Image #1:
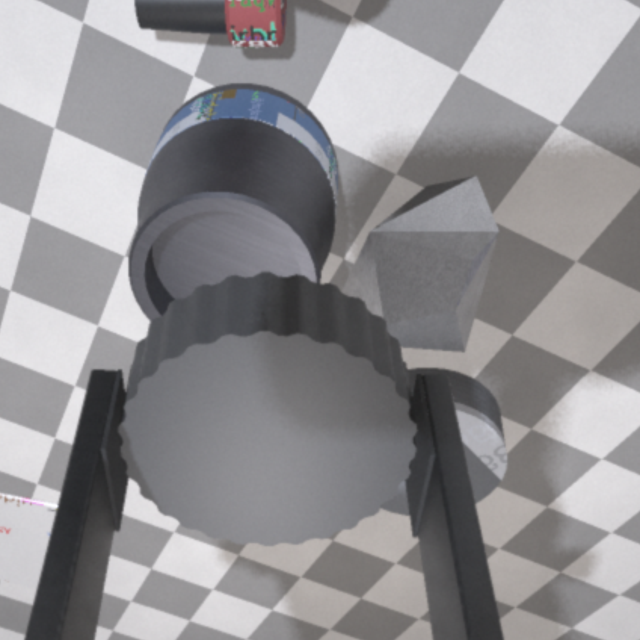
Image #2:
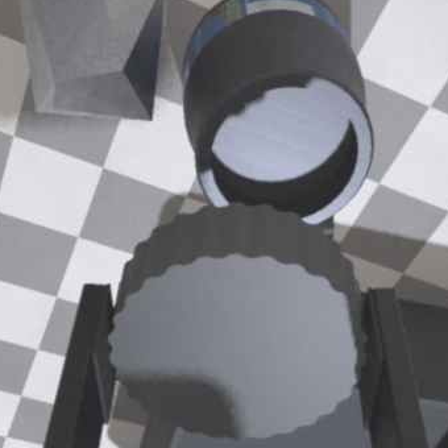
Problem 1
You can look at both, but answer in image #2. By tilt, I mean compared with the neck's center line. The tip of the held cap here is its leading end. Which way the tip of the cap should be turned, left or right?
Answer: It should be turned to the left.
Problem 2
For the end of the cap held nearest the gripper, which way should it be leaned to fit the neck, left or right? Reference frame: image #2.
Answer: right
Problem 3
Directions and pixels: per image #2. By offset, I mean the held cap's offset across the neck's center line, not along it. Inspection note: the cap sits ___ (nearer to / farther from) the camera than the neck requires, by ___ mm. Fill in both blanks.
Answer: Farther from, 6 mm
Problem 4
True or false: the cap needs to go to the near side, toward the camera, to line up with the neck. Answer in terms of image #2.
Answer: True
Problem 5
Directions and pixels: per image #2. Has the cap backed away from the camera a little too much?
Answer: Yes
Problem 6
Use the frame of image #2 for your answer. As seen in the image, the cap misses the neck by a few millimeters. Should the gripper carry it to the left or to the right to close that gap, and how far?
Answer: To the right, 15 mm
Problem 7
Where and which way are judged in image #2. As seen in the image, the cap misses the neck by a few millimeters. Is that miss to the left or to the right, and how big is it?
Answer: To the left, 15 mm
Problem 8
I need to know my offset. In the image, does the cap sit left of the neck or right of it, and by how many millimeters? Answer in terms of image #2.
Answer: Left of it, 15 mm
